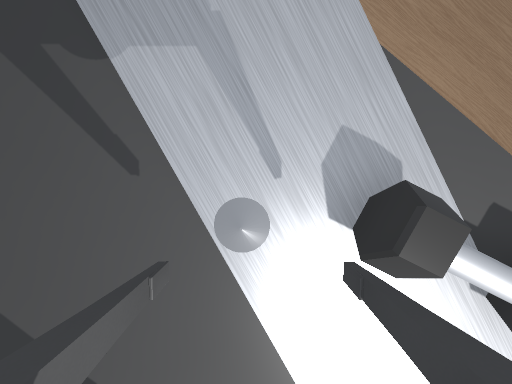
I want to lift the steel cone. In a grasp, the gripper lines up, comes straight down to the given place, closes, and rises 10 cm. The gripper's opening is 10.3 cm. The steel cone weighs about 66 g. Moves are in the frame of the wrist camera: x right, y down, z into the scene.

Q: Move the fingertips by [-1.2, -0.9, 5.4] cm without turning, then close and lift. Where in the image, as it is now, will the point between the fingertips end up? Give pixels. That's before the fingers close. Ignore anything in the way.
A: [241, 236]

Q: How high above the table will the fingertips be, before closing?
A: 0.7 cm

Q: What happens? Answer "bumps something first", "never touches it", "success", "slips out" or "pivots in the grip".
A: slips out

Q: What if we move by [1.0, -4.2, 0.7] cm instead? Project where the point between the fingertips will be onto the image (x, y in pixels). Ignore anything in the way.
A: [272, 199]

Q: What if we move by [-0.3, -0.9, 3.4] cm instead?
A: [251, 241]

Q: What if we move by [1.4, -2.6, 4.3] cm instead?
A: [273, 218]

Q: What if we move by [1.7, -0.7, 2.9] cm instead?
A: [279, 246]

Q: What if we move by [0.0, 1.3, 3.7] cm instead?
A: [256, 268]

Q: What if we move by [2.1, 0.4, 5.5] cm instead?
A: [281, 251]

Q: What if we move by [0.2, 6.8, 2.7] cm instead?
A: [259, 350]
